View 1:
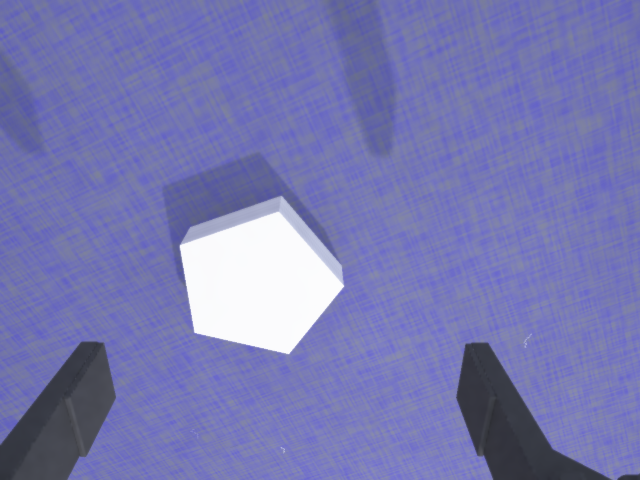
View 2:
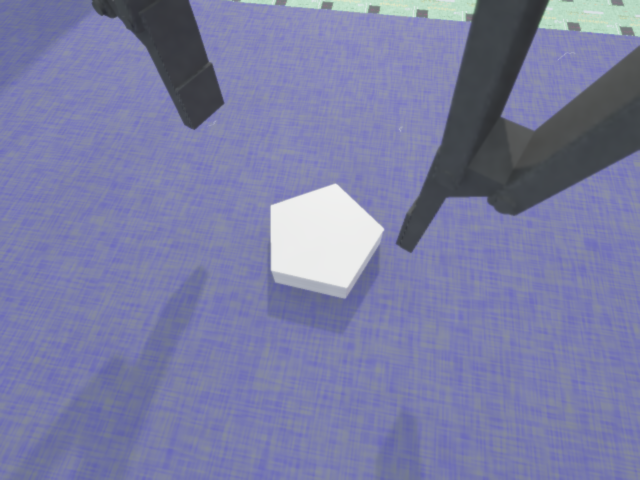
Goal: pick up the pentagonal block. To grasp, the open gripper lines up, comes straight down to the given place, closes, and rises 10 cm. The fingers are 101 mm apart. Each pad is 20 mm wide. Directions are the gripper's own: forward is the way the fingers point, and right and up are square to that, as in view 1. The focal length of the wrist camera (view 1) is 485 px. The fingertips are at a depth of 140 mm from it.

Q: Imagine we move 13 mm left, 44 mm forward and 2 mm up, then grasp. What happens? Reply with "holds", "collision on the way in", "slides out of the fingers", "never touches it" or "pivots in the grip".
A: holds

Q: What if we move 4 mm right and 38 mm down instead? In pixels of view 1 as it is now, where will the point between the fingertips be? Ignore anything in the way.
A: (301, 463)

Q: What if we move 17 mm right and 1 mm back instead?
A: (344, 373)

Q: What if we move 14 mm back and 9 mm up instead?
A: (283, 380)

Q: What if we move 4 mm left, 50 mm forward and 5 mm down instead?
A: (283, 292)

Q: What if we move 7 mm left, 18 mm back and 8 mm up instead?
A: (255, 391)

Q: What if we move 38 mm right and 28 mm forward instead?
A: (401, 315)

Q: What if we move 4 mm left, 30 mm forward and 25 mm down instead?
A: (281, 368)
